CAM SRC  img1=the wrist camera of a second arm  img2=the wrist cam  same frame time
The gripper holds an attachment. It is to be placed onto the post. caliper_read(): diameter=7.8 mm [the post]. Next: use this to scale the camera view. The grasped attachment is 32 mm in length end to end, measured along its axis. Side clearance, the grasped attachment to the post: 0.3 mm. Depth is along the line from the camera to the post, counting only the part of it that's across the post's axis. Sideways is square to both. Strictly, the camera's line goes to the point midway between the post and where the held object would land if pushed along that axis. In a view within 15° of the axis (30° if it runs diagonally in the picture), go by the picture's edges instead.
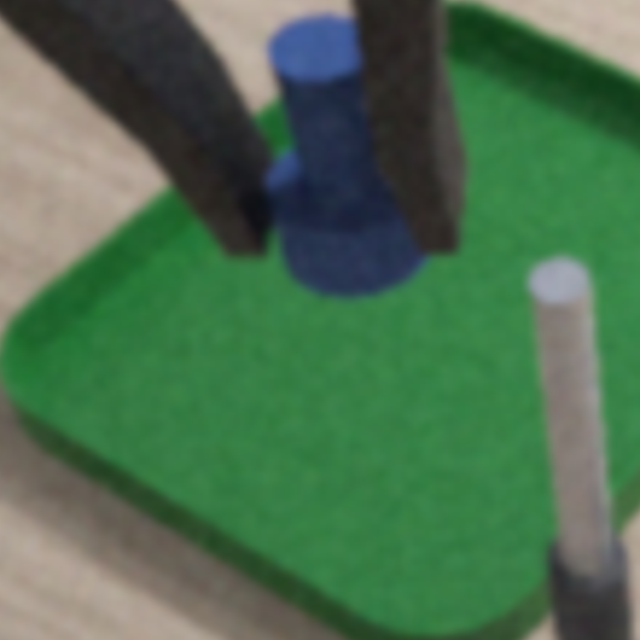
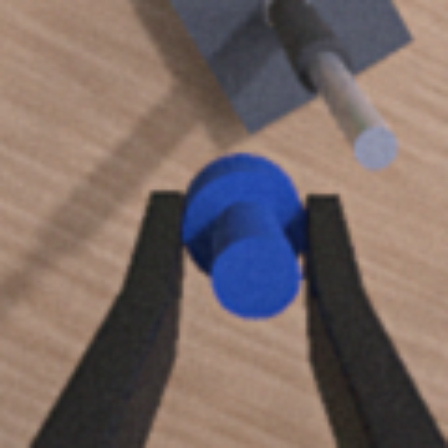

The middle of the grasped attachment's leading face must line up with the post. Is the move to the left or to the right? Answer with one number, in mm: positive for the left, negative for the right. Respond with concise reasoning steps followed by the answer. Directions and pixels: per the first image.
Leading end at (358,247), post at (559,280)
Gap along the axis ≈ 12.3 mm
Pushed straight on, it lands at (371,311)
Its miss has a component of 190.5 px to the left
Scale that way ≈ 7.63 px/mm
Offset = 190.5 / 7.63 = 25.0 mm
So: -25.0
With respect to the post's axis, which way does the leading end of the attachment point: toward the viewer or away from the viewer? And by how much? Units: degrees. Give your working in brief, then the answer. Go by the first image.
If it were straight, the attachment would be seen about 44° from end-on
It's seen about 47° from end-on
Its tail end leans 47 - 44 = 3° away from the viewer, so its leading end points toward the viewer
So: toward, 3°
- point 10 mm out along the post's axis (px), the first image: (554,229)
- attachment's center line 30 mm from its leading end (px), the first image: (322,62)
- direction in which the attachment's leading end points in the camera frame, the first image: [-0.03, 0.68, 0.73]
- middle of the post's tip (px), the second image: (376,148)
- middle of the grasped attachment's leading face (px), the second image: (240,209)
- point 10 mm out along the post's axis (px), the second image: (387,165)
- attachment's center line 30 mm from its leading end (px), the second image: (255,272)
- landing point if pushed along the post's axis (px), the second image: (236,185)
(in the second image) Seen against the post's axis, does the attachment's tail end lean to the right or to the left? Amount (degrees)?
right, 1°
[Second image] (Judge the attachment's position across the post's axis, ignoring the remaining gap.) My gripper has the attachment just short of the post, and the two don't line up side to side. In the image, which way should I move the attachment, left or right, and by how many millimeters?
Right, 24.8 mm
